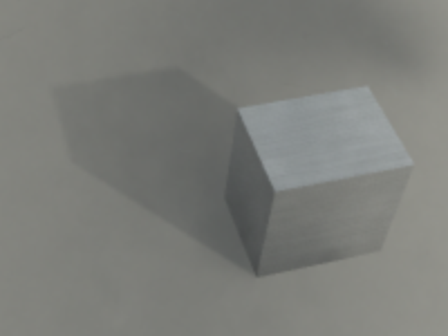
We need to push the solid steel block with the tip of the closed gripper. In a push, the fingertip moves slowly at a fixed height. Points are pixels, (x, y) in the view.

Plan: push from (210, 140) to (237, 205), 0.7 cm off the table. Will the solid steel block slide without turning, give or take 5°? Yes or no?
No
